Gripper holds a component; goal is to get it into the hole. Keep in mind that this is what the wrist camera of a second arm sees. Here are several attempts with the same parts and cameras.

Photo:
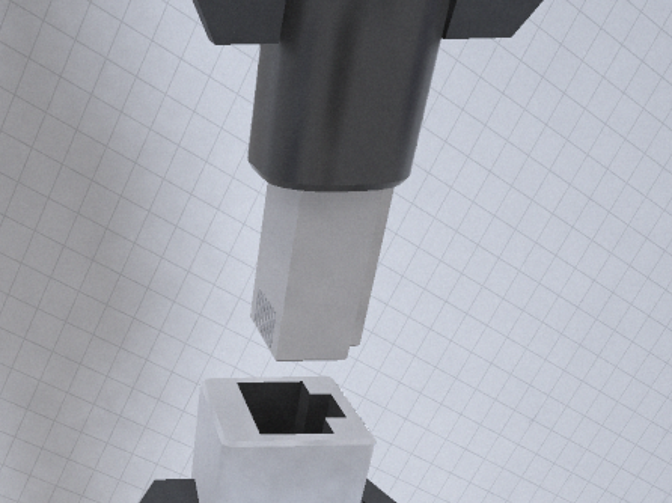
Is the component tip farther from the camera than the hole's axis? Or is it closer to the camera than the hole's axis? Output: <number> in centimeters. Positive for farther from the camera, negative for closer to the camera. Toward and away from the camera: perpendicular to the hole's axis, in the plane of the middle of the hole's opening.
0.0
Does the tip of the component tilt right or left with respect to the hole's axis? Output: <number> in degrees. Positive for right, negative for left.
0
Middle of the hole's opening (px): (282, 406)
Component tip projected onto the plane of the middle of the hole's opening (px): (283, 407)

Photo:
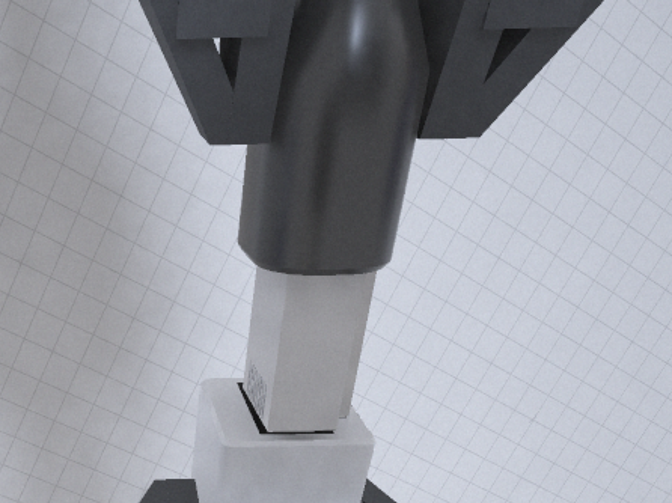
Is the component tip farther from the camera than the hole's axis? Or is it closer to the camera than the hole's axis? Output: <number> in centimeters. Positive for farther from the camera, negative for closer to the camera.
-0.2
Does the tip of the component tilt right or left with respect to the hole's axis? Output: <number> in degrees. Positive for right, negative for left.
1
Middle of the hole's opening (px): (282, 406)
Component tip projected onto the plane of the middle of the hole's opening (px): (285, 413)

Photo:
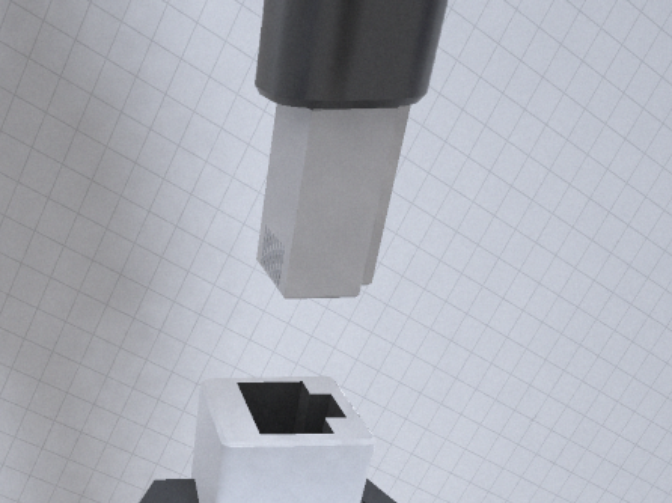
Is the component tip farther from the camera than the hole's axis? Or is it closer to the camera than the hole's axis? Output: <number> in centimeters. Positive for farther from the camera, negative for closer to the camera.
0.0
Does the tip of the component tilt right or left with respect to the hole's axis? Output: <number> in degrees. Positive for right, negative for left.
0
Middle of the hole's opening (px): (282, 406)
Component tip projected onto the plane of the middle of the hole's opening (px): (282, 406)

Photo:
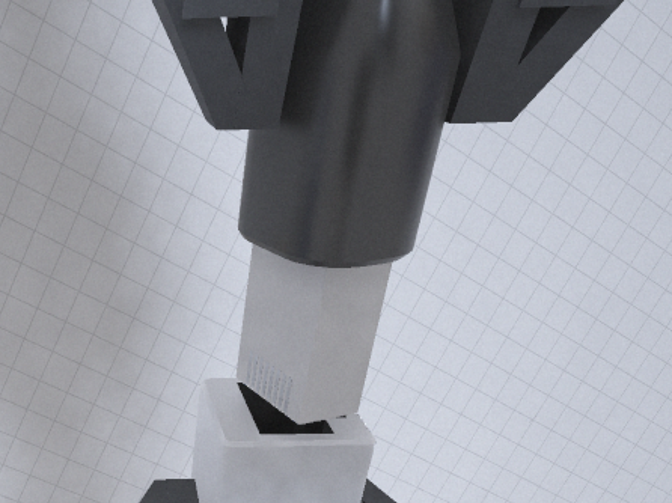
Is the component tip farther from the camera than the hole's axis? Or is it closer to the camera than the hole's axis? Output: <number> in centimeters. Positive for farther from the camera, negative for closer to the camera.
-0.1
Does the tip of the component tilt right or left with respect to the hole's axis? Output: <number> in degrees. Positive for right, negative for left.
0
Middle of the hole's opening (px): (282, 406)
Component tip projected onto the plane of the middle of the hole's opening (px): (290, 413)

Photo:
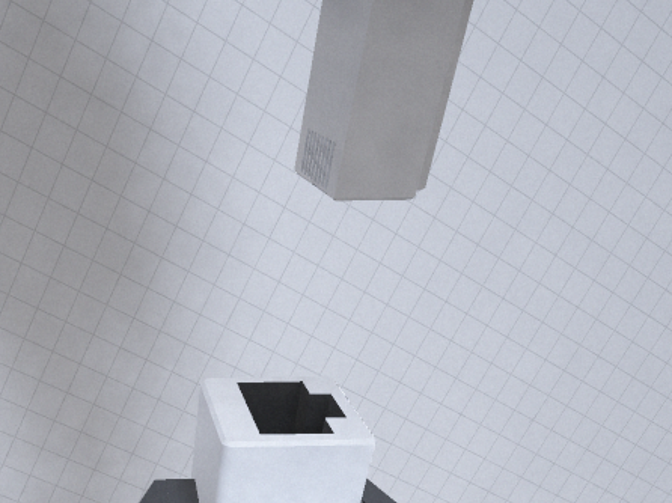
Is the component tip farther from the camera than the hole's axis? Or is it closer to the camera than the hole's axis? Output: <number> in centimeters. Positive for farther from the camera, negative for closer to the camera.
0.0
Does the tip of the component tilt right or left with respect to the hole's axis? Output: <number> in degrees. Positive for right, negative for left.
-1
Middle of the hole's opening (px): (282, 406)
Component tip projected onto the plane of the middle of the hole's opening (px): (307, 409)

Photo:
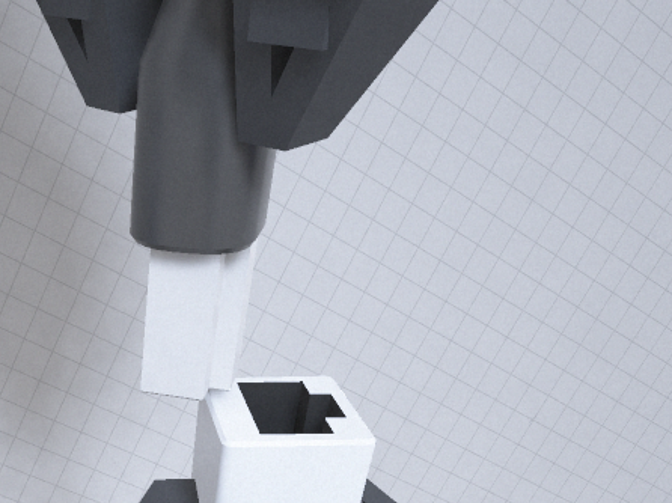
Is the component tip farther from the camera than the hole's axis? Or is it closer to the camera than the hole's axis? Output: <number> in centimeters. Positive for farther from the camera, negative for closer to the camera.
0.3
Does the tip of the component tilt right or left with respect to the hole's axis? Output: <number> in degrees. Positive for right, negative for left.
-1
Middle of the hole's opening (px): (282, 406)
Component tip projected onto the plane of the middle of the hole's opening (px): (182, 386)

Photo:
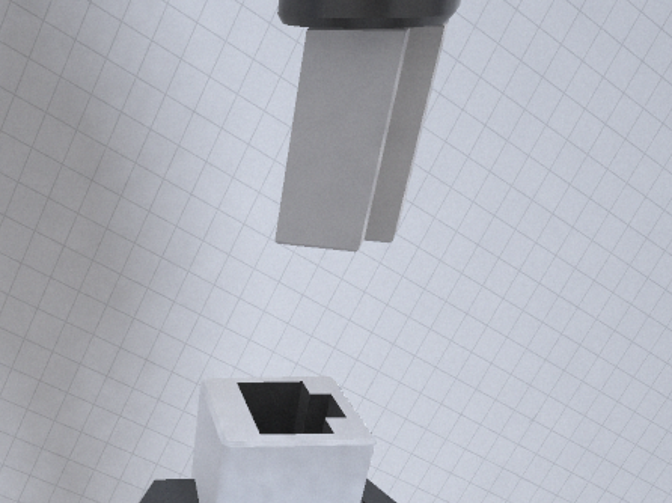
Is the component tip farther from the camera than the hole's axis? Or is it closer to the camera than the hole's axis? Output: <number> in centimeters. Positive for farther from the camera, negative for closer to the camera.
-0.4
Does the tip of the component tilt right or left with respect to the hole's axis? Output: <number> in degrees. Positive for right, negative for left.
-1
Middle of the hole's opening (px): (282, 406)
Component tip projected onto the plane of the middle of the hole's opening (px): (292, 424)

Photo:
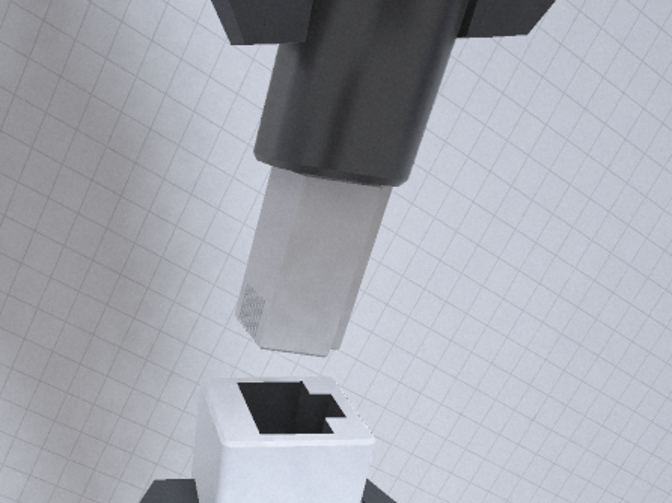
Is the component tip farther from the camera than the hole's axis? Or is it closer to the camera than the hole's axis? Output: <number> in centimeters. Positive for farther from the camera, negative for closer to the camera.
0.0
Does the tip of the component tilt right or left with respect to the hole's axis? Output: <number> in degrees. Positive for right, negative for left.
-7
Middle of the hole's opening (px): (282, 406)
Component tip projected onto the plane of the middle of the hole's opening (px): (267, 403)
